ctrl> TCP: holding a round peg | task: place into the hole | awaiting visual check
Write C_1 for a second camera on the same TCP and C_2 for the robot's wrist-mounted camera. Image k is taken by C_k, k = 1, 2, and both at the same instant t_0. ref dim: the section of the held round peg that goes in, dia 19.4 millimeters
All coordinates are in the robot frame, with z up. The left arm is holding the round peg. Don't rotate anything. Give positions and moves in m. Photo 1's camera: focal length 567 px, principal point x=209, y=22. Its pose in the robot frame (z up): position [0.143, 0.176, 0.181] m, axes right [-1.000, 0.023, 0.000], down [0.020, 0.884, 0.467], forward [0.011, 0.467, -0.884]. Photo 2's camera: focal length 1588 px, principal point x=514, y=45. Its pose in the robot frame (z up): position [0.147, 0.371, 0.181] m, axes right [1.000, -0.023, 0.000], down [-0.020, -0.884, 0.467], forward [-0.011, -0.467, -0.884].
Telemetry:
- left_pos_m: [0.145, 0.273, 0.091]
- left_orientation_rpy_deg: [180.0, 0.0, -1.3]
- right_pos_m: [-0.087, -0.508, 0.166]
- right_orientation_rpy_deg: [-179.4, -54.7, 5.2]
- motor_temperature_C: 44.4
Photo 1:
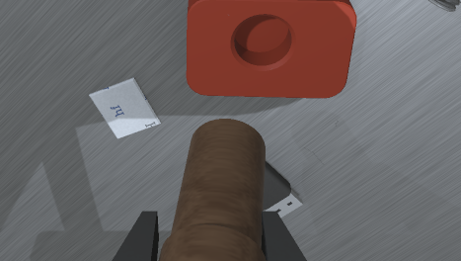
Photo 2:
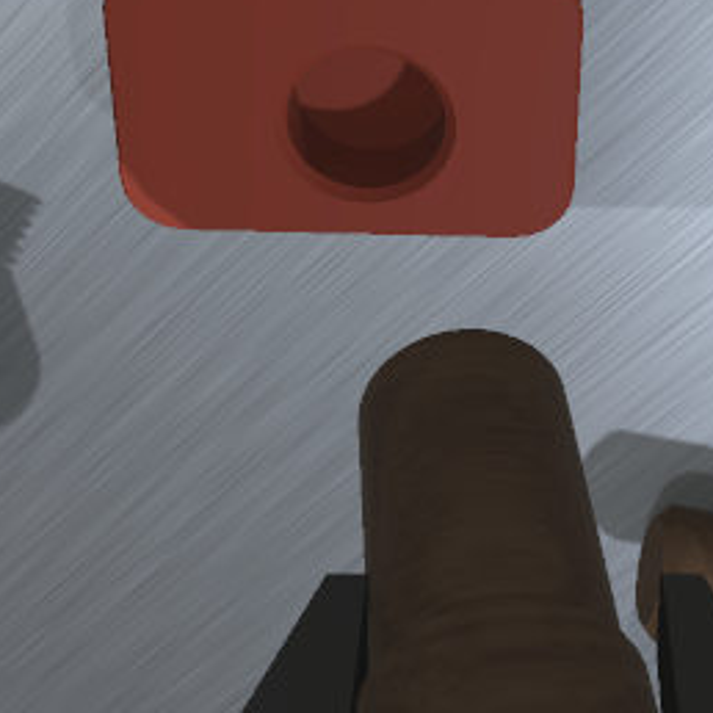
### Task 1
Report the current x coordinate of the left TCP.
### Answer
0.145 m
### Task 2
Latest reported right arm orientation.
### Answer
[-179.4, -54.7, 5.2]
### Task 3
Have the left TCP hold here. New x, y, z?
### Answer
[0.145, 0.273, 0.091]
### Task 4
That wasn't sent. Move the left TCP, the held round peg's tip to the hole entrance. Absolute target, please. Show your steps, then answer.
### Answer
Now at [0.145, 0.273, 0.091]
Move by [-0.013, 0.000, -0.051]
x: 0.145 - 0.013 = 0.132
y: 0.273 + 0.000 = 0.273
z: 0.091 - 0.051 = 0.040
So: [0.132, 0.273, 0.040]
